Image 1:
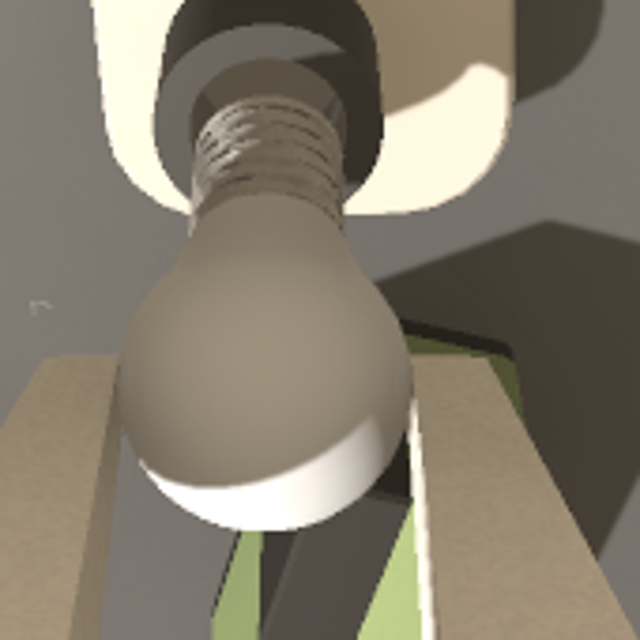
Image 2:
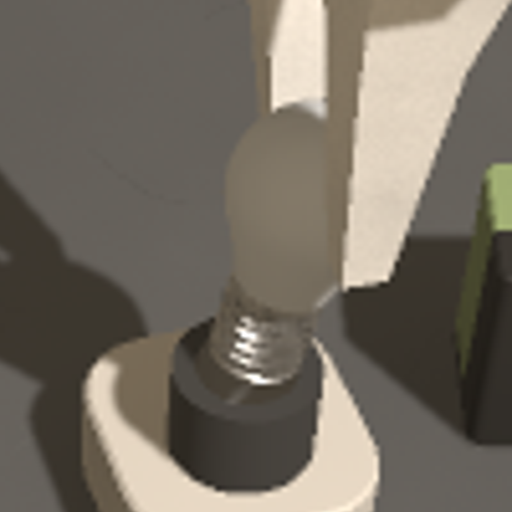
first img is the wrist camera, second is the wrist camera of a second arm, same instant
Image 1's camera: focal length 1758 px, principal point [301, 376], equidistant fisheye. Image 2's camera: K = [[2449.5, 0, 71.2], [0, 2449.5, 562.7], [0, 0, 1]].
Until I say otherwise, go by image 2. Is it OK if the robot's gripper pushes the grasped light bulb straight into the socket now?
No. Swing the grasped light bulb's tail end 11° to the left and 5° toward the viewer, pivoting on its leading end. Shift the grasped light bulb 0.7 mm to the left. Then slide it straight in.
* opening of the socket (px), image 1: [268, 129]
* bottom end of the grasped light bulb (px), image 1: [268, 148]
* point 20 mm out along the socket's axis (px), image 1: [264, 240]
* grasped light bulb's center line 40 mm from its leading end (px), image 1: [262, 488]
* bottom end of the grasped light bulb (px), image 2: [253, 353]
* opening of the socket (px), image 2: [247, 366]
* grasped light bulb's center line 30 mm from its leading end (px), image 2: [316, 187]
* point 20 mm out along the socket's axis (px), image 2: [258, 262]
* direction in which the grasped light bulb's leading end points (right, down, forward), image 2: [-0.22, 0.67, 0.71]
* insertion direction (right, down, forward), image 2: [-0.02, 0.65, 0.76]
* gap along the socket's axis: 2.5 mm
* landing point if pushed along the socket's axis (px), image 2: [252, 365]
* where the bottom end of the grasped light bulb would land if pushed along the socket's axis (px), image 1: [269, 136]
